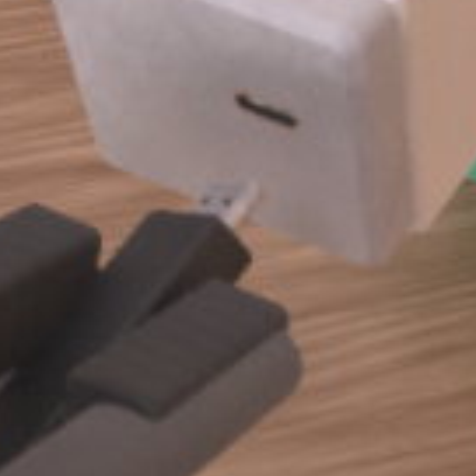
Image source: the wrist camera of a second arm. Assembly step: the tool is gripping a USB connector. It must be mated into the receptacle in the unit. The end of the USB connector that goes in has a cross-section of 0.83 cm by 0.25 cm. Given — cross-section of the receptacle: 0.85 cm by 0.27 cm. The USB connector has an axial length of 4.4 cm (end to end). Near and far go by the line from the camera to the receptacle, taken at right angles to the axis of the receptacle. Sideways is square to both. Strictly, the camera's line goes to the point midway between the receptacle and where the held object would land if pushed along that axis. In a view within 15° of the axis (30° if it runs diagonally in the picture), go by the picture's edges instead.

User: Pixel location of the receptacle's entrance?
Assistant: (266,110)
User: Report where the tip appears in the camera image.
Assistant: (239,187)
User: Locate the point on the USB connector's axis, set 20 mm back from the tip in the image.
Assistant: (127,327)
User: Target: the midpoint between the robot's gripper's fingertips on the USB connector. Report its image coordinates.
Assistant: (151,300)
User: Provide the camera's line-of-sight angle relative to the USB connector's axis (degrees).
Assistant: 65
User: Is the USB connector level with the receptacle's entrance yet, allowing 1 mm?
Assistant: no
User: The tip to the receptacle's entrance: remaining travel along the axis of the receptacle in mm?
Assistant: 6.7 mm
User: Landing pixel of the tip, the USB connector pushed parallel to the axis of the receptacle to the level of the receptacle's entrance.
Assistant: (274,148)
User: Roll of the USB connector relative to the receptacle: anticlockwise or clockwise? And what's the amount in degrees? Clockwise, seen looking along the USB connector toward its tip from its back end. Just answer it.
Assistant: 26 degrees anticlockwise
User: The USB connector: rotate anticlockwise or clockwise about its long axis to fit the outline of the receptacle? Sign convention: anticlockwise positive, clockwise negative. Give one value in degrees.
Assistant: -26
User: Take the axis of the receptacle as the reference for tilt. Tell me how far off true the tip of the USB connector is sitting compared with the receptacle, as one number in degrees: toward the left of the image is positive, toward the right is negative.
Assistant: 3°
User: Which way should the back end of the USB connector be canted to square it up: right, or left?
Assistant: It should be canted left.
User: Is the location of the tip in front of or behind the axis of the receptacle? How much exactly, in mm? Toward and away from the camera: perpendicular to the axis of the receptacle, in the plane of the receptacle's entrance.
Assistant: 5.2 mm behind
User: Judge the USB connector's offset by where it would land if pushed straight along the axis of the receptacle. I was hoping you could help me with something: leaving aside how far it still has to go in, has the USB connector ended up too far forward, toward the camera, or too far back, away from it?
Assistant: back
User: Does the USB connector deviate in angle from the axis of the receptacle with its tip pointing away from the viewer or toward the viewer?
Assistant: toward
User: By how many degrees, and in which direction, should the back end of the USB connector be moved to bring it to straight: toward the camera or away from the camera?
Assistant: 4°, toward the camera
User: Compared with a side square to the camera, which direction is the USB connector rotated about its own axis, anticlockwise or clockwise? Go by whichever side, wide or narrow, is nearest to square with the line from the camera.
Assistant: clockwise
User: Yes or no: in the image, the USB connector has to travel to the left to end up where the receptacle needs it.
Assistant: Yes
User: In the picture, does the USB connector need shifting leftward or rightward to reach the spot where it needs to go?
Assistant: It needs shifting leftward.
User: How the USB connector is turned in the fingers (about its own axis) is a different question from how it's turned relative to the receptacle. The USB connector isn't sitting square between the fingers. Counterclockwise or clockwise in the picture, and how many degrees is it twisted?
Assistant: Counterclockwise, 26°
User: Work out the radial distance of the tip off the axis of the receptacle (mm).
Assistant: 6.3
